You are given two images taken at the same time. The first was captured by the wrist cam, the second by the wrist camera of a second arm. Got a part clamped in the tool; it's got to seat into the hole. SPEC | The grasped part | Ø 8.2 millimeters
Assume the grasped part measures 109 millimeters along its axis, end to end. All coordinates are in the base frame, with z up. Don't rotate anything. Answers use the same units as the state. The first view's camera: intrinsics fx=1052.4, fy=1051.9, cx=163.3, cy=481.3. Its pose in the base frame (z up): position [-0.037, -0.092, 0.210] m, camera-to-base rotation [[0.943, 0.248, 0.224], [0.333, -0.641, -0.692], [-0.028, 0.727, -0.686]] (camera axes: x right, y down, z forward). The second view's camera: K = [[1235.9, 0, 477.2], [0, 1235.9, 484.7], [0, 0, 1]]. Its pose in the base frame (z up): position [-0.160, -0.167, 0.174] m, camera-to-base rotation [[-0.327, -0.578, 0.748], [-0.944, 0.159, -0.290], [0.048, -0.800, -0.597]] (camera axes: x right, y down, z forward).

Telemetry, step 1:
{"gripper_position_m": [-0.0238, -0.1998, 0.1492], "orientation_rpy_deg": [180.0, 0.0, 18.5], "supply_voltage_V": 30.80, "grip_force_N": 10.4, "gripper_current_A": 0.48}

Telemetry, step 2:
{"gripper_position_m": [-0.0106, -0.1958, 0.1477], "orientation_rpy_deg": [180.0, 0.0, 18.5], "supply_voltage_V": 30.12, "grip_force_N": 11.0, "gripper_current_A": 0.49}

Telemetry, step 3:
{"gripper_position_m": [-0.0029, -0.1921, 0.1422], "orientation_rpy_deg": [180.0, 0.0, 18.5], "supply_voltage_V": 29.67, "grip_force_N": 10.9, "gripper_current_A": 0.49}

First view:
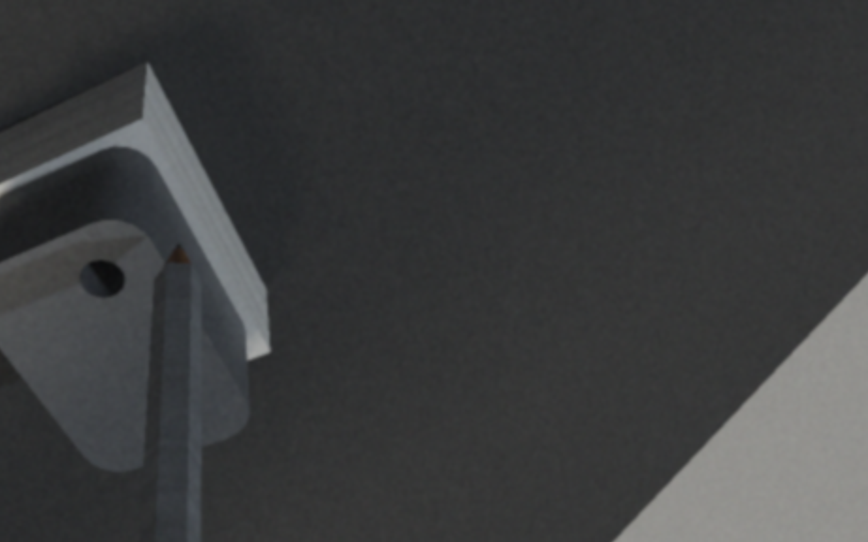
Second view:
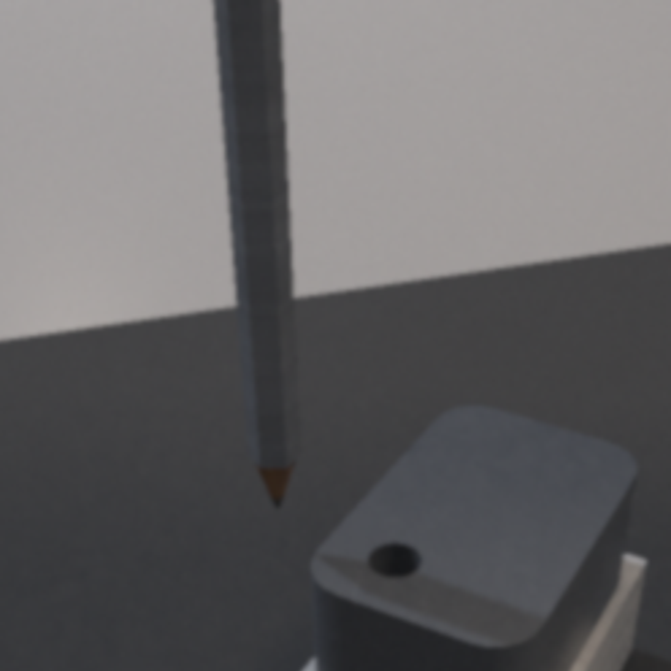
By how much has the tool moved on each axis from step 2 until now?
[0.0077, 0.0037, -0.0055]

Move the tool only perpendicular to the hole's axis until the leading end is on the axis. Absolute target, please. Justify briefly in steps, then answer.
Now at [-0.0029, -0.1921, 0.1422]
Move by [-0.0096, -0.0169, 0.0000]
x: -0.0029 - 0.0096 = -0.0125
y: -0.1921 - 0.0169 = -0.2090
z: 0.1422 + 0.0000 = 0.1422
Answer: [-0.0125, -0.2090, 0.1422]
